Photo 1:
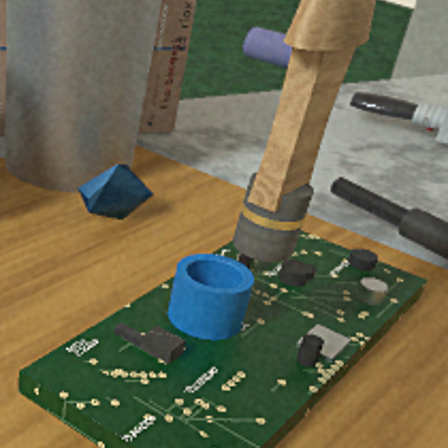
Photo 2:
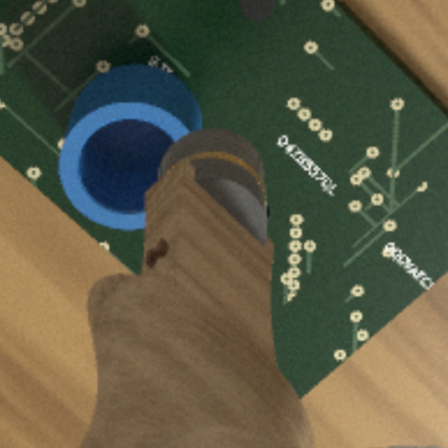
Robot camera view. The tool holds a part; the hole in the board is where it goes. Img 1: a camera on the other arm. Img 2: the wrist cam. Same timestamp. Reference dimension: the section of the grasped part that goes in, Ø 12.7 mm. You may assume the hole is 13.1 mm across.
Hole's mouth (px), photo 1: (215, 272)
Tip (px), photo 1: (261, 248)
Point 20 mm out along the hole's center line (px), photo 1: (232, 195)
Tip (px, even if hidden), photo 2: (211, 175)
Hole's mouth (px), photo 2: (129, 166)
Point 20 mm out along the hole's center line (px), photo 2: (116, 244)
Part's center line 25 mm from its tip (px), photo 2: (207, 276)
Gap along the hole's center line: 12.9 mm
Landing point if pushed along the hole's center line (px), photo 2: (213, 130)
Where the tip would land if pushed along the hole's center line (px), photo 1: (248, 298)

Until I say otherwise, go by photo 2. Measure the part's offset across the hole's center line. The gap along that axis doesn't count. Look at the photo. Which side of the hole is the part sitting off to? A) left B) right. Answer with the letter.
B

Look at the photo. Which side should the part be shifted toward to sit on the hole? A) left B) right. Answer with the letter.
A

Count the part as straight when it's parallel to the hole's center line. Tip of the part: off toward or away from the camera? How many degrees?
Away, 3°

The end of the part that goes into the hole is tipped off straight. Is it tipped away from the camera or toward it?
away

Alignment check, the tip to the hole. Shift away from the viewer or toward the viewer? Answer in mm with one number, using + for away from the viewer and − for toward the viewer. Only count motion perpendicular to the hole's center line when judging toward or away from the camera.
+5.8

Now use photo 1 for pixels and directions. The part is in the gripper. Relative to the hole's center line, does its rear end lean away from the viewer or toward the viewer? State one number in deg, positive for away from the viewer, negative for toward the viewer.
+1

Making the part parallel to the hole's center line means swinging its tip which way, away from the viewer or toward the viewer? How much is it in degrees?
1° away

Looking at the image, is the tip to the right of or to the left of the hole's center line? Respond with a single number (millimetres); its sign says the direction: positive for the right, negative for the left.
+8.5

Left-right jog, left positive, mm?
8.5 mm
